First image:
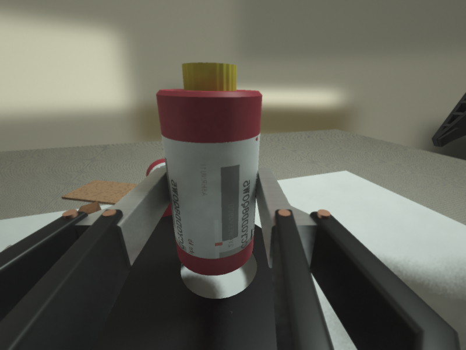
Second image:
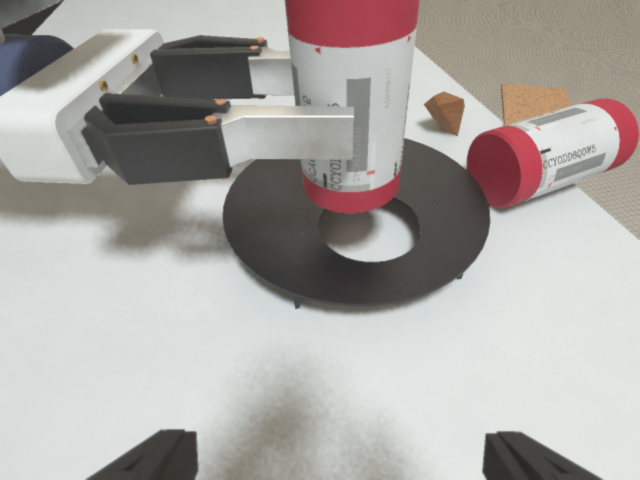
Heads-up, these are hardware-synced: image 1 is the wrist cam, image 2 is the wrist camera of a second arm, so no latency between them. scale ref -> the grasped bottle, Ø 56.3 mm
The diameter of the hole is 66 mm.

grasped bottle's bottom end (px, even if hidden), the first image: (215,245)
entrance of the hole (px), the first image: (219,262)
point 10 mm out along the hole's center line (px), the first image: (219,253)
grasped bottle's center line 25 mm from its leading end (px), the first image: (215,218)
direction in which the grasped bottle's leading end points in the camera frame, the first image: [-0.01, 0.92, 0.40]
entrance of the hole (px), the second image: (369,223)
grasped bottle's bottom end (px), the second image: (350,184)
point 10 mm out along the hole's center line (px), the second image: (370,212)
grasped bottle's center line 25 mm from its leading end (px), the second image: (350,147)
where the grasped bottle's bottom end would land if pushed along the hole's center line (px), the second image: (349,222)
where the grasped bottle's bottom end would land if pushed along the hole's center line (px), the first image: (217,274)

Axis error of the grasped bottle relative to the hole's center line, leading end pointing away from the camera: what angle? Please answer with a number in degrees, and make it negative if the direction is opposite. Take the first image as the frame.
1

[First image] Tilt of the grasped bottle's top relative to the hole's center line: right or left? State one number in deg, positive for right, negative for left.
0

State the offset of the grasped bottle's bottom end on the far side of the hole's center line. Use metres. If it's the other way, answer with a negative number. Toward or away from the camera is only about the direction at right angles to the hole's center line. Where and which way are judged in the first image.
-0.012

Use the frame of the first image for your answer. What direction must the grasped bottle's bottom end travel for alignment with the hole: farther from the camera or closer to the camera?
farther

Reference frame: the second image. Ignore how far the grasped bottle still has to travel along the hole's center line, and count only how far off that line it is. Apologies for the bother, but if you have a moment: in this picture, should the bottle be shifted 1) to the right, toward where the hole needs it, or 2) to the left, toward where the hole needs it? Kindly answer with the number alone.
1

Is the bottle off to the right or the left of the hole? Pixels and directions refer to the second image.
It's off to the left.
